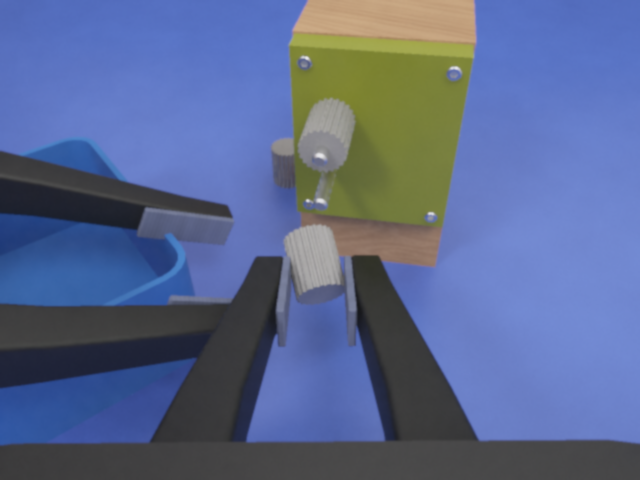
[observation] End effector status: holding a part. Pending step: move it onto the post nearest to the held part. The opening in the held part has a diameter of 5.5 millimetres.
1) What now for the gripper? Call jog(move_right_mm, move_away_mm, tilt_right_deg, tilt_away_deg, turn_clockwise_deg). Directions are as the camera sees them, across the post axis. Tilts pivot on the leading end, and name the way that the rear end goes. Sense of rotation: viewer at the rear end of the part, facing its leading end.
jog(1.0, -2.8, -26, -17, 0)
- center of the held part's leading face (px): [307, 237]
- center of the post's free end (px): [319, 206]
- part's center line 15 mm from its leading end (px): [317, 276]
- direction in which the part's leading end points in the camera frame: [-0.22, -0.88, 0.43]
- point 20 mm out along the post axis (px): [309, 244]
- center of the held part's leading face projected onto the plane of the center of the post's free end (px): [315, 210]
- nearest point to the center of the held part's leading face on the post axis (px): [312, 232]
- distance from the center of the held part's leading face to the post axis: 3 mm
